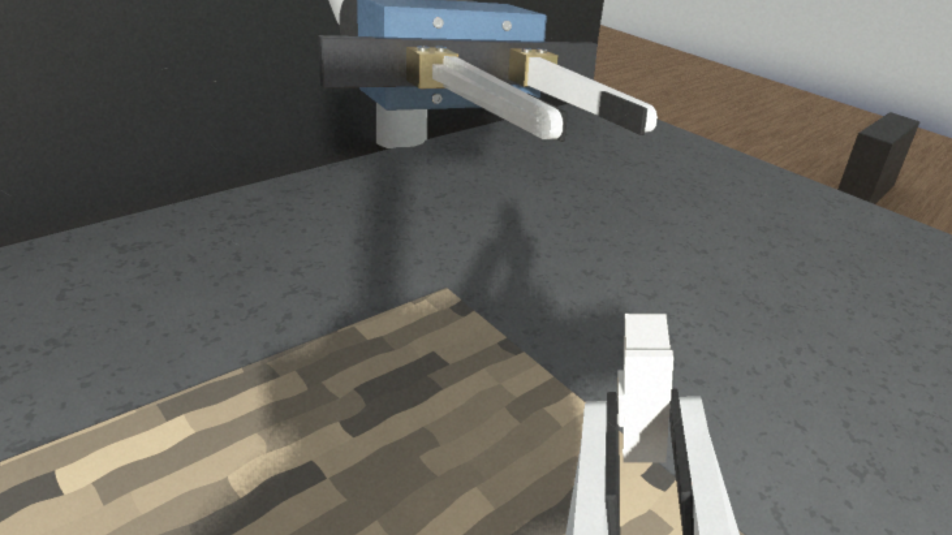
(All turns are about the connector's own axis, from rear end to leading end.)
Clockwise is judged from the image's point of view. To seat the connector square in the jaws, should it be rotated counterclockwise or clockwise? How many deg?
counterclockwise, 4°

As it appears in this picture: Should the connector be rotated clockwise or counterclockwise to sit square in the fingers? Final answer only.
counterclockwise

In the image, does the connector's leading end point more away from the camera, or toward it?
away
